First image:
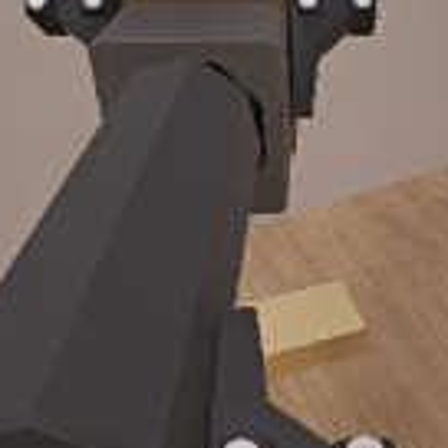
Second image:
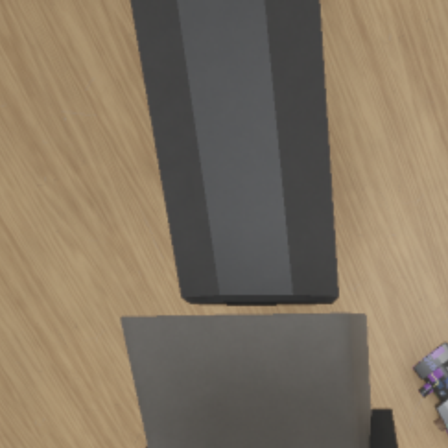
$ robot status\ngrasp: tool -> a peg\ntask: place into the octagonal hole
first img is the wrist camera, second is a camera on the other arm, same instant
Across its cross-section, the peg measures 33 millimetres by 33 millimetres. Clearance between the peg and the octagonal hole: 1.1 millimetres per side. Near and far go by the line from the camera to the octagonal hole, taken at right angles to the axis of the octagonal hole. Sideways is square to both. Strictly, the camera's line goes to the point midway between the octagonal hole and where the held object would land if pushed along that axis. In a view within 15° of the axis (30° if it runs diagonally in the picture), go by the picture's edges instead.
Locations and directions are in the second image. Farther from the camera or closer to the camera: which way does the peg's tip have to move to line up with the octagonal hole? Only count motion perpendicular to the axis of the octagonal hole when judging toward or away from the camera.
farther
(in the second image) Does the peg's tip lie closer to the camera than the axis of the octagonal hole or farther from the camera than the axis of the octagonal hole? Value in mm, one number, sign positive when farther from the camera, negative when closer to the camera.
-2
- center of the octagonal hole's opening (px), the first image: (194, 134)
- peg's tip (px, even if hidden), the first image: (188, 129)
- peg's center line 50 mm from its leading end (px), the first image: (153, 223)
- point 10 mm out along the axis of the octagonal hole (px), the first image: (189, 150)
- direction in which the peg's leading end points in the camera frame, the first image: [-0.05, -0.62, 0.79]
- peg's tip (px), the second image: (267, 303)
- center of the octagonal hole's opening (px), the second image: (267, 314)
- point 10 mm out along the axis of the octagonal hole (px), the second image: (262, 270)
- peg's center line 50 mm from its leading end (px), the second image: (237, 40)
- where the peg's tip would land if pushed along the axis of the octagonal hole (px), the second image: (268, 314)
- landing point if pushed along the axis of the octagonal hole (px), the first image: (189, 125)
